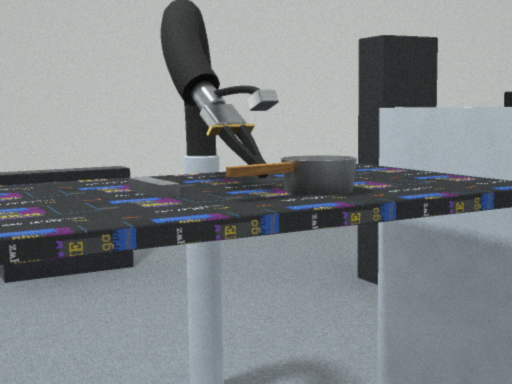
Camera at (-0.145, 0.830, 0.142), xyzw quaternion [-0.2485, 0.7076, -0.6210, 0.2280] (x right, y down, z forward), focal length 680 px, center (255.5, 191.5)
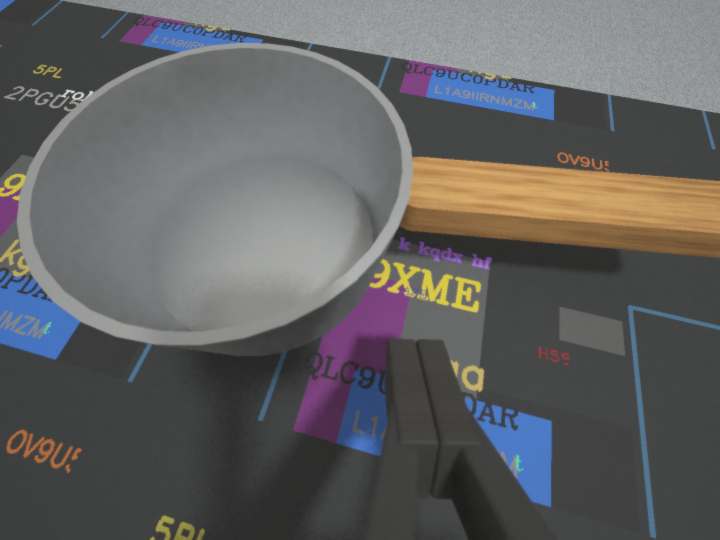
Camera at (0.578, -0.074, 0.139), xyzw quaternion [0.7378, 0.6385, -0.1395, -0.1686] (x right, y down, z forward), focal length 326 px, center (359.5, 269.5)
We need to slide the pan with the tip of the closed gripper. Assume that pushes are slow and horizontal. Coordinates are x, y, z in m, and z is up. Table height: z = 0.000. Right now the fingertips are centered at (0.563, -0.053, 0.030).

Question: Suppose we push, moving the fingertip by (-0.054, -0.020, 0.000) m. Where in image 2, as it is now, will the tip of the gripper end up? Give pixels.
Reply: (332, 231)

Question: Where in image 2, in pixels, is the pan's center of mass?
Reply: (273, 217)

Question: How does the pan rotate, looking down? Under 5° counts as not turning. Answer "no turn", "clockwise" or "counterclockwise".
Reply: counterclockwise
